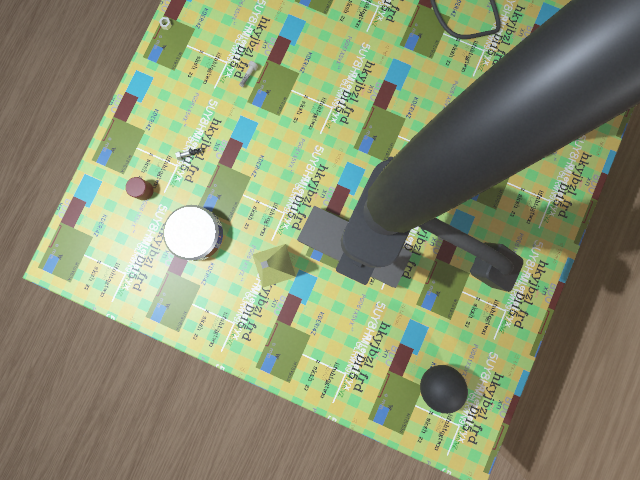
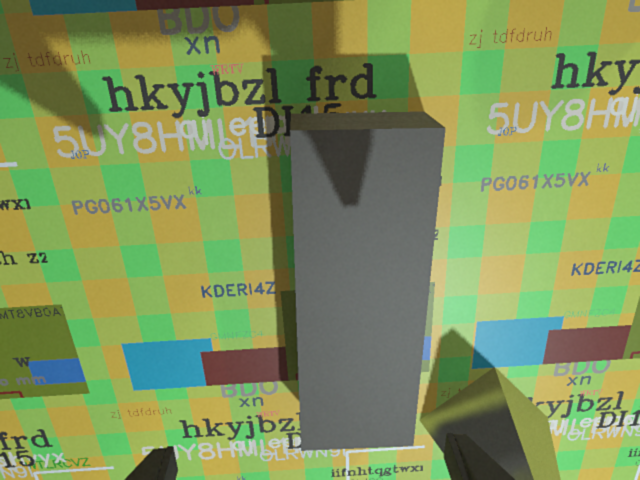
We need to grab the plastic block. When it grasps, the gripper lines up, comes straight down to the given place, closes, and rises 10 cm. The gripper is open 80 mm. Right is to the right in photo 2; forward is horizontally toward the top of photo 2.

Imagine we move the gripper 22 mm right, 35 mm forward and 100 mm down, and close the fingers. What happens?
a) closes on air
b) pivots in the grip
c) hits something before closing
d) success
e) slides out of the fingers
d
